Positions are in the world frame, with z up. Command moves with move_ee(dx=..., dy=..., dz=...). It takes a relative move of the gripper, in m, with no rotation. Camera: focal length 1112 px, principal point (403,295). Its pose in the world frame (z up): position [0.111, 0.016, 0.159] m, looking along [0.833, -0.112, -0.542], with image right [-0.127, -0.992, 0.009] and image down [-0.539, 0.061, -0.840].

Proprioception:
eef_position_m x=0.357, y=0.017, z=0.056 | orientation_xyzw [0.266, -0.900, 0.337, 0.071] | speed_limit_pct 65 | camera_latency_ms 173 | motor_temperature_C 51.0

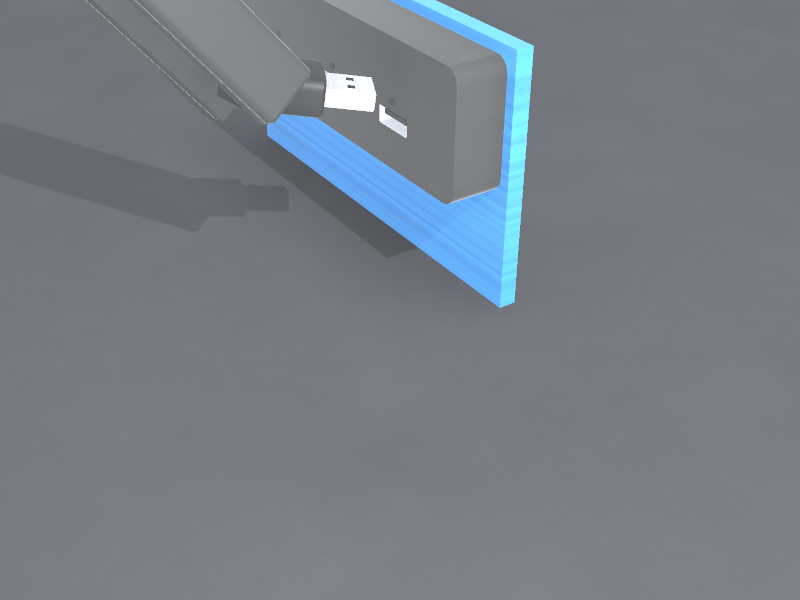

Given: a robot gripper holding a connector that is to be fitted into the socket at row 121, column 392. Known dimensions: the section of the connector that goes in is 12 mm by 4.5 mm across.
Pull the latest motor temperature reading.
51.0 C
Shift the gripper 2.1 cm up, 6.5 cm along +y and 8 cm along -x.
move_ee(dx=-0.080, dy=0.065, dz=0.021)
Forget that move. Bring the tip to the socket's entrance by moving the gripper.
move_ee(dx=0.007, dy=-0.006, dz=-0.010)
